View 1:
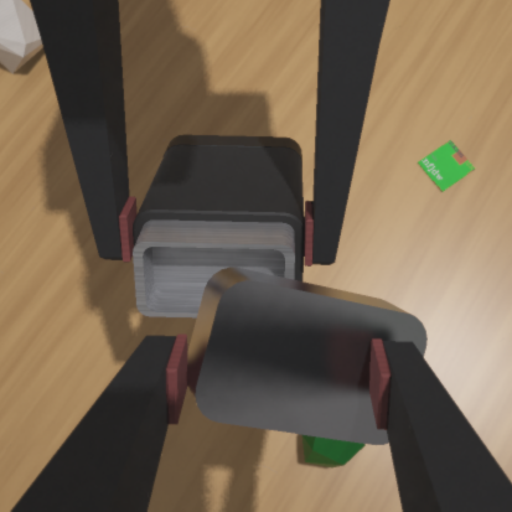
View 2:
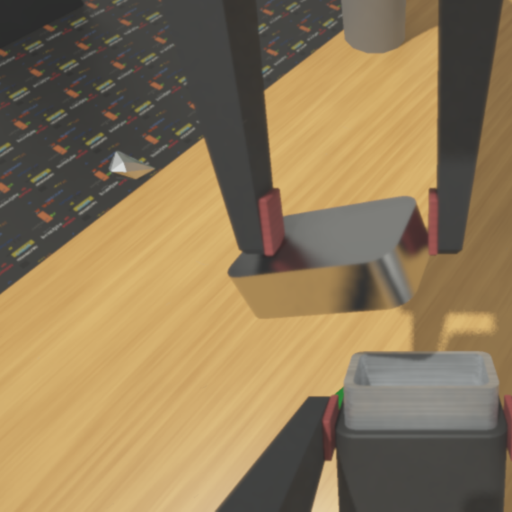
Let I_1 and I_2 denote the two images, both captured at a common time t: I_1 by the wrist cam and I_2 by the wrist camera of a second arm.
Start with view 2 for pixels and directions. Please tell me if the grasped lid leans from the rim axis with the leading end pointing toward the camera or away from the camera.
away
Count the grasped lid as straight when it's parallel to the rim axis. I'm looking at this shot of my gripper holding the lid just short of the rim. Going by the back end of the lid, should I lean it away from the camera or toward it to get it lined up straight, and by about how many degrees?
Away from the camera, 19°
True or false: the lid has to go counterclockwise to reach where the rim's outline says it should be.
True.
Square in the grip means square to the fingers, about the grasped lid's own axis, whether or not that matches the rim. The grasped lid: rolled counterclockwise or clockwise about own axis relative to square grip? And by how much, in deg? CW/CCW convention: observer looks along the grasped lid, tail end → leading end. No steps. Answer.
clockwise, 14°
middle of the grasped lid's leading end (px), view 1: [295, 345]
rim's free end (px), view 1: [214, 281]
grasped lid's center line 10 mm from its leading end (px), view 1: [310, 359]
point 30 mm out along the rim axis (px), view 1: [200, 355]
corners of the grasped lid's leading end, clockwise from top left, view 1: [211, 261], [402, 303], [372, 422], [177, 391]
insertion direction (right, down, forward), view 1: [0.01, -0.39, 0.92]
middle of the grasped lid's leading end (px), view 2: [343, 278]
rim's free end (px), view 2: [421, 368]
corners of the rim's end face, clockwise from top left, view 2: [353, 351], [489, 351], [501, 388], [341, 388]
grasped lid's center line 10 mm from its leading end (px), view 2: [328, 248]
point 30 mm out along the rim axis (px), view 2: [421, 266]
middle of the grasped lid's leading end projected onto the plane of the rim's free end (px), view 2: [346, 369]
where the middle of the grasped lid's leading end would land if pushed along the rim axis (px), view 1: [294, 281]
